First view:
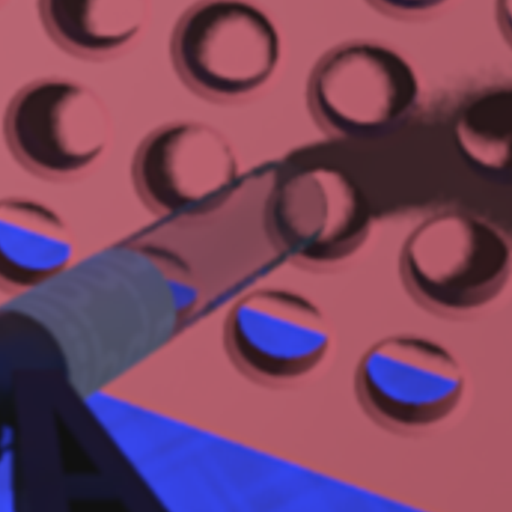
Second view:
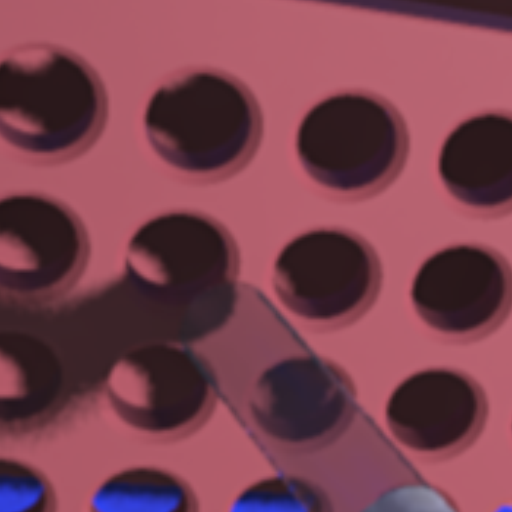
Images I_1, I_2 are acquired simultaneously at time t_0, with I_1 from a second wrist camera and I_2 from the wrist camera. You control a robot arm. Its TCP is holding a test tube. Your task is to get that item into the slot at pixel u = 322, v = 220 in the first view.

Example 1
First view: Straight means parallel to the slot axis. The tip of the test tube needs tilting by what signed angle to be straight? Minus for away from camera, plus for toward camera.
+4°

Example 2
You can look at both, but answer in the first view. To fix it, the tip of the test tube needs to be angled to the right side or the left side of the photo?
It needs to be angled to the left side.

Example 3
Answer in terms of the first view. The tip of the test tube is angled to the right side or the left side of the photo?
It is angled to the right side.

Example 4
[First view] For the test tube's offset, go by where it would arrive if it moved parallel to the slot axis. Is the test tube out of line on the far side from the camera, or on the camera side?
On the camera side, 4 mm.

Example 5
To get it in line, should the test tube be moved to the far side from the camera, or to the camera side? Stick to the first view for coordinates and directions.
To the far side from the camera, 4 mm.

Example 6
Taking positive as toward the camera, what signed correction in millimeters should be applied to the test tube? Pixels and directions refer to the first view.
-4 mm

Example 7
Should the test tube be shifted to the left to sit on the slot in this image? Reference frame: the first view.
No

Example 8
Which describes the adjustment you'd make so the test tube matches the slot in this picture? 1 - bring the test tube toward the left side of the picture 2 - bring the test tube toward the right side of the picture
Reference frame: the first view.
2
